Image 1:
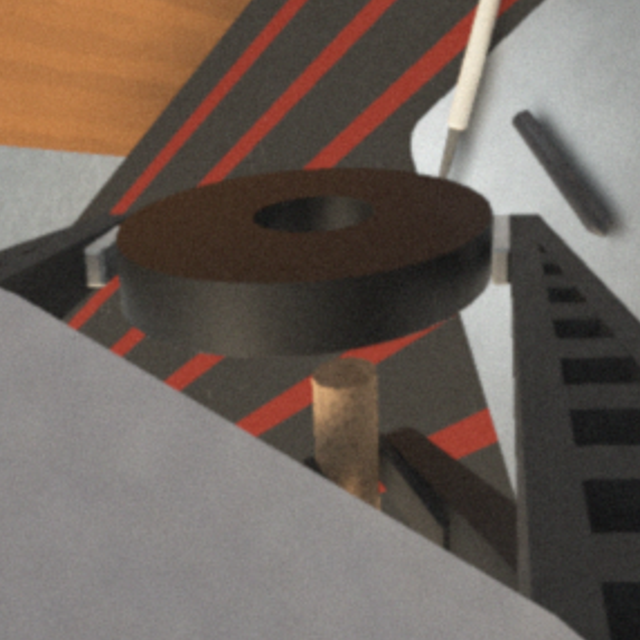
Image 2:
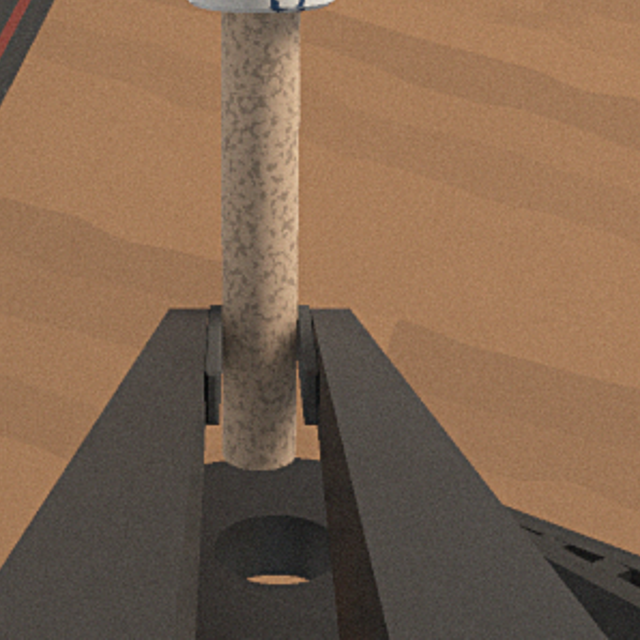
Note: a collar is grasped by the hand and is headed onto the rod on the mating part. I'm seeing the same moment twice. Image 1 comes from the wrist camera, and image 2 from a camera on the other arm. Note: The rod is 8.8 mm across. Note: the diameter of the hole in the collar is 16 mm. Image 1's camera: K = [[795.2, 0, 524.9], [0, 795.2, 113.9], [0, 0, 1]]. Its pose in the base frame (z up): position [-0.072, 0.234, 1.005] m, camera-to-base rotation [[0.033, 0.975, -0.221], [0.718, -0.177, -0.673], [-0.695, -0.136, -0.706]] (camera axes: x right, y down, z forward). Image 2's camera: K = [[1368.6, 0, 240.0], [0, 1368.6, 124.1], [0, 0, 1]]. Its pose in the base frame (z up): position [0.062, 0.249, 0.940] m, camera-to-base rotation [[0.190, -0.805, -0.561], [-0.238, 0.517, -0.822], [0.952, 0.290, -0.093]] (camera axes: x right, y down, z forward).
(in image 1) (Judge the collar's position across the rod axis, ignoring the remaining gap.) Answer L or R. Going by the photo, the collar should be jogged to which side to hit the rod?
R

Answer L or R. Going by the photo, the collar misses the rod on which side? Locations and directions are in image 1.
L

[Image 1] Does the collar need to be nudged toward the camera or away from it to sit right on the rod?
Toward it

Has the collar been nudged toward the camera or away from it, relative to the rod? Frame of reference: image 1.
Away from it
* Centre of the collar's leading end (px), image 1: (317, 273)
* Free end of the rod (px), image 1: (344, 372)
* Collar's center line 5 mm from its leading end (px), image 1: (315, 239)
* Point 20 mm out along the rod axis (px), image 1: (339, 237)
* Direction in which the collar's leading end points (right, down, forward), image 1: [-0.01, 0.98, 0.19]
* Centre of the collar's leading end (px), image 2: (277, 548)
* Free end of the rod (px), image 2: (259, 452)
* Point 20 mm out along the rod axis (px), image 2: (258, 600)
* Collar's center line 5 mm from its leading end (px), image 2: (277, 583)
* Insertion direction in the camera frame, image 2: [0.00, -0.97, -0.24]
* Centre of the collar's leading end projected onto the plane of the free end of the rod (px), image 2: (278, 442)
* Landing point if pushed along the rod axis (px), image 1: (321, 369)

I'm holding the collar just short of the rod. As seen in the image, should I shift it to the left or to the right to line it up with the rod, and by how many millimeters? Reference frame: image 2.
To the left, 2 mm

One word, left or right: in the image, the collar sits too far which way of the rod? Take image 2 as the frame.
right

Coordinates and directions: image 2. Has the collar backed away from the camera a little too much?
Yes

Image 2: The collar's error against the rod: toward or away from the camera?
Away
